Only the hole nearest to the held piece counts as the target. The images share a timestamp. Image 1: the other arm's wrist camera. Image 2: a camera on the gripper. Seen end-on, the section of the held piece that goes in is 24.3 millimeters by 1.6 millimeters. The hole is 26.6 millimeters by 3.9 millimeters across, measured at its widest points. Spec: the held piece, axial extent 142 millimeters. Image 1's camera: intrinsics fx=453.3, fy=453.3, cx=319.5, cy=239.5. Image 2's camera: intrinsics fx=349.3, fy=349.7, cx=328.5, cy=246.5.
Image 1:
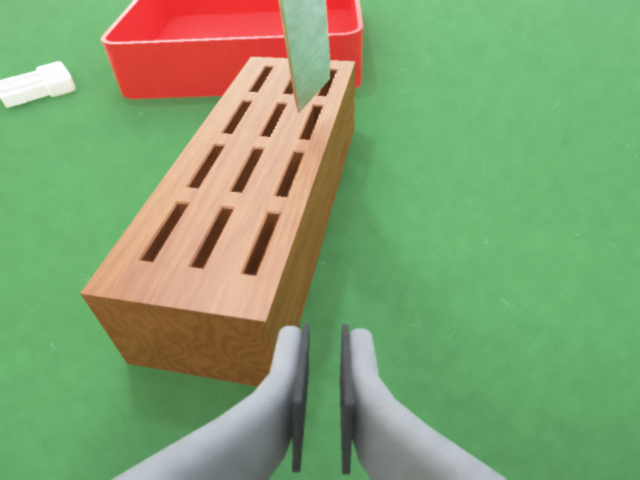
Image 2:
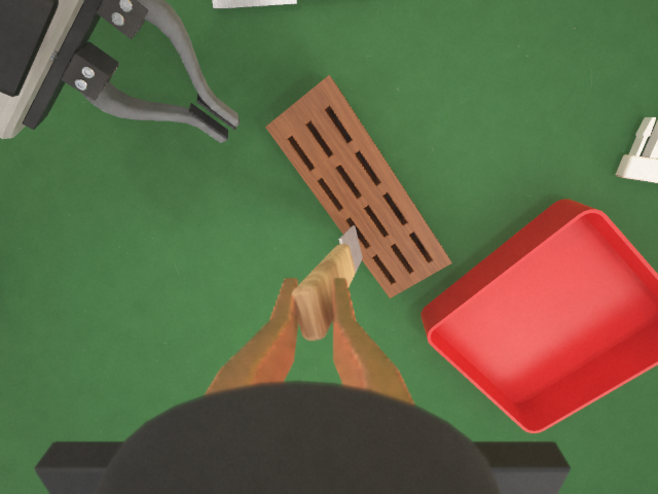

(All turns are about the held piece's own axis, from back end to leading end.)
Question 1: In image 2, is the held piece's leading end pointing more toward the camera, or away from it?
Away
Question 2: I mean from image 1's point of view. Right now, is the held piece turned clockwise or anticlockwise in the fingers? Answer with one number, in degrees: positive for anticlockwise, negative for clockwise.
14
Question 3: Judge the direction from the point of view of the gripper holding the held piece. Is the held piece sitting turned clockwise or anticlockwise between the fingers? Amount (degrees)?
14° anticlockwise
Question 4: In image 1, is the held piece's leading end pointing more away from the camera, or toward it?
Away
